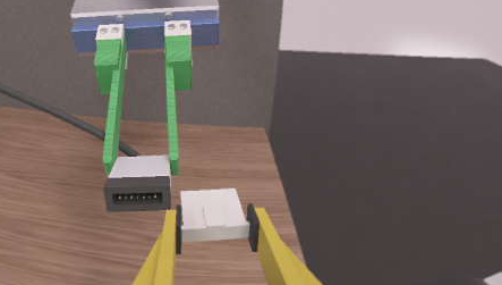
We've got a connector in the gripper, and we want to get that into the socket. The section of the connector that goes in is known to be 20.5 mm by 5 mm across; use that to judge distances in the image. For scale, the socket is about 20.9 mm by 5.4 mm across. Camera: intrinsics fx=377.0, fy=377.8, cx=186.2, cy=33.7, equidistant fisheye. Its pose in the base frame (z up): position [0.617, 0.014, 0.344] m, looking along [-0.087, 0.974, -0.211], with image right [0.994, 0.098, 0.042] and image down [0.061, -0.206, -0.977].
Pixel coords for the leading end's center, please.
[208, 195]
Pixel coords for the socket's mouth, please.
[137, 198]
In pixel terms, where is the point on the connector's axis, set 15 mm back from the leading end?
[212, 218]
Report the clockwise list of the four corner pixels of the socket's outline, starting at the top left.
[111, 193], [162, 192], [163, 203], [113, 205]
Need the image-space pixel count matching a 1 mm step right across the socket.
2.4
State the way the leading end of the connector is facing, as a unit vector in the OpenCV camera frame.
[-0.06, -0.16, 0.99]
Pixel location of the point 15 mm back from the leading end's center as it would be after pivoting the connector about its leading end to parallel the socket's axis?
[212, 212]
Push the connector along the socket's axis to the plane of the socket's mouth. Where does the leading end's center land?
[205, 183]
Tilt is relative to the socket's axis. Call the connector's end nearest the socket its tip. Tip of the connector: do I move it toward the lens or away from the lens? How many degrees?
Away from the lens, 10°
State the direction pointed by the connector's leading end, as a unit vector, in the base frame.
[-0.15, 0.99, -0.06]
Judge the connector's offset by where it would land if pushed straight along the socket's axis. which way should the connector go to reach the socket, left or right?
left
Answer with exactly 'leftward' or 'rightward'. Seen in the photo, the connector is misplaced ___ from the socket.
rightward
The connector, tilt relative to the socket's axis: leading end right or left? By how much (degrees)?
1° left
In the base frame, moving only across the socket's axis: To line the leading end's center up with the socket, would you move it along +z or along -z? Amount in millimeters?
7.7 mm -z
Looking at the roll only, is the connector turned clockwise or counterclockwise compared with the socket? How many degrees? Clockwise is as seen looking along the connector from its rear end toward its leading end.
2° clockwise
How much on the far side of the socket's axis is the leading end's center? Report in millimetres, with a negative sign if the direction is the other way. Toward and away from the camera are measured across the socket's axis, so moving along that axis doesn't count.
-7.2
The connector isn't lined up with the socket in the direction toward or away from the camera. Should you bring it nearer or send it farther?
Farther
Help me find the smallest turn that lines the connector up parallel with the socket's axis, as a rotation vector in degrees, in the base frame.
[-10, -2, -1]
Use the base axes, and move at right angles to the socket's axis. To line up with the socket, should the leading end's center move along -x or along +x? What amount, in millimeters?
27.2 mm -x
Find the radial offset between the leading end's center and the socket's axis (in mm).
28.8
